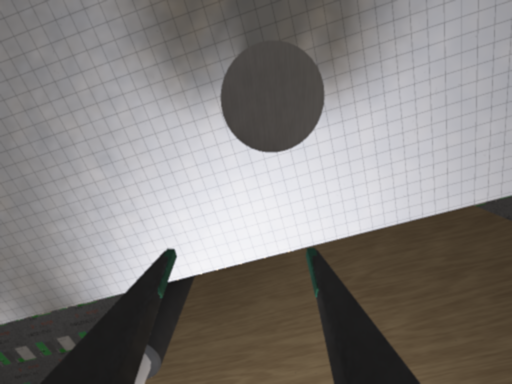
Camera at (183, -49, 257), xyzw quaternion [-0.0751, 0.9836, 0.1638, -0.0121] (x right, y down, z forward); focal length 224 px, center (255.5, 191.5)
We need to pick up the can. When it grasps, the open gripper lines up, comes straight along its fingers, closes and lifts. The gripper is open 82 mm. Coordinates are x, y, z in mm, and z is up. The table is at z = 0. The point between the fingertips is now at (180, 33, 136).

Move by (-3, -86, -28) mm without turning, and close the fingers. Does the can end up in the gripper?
Yes.

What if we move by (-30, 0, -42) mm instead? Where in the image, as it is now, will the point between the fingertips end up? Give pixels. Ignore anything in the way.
(280, 227)

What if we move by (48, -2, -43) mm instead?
(185, 210)
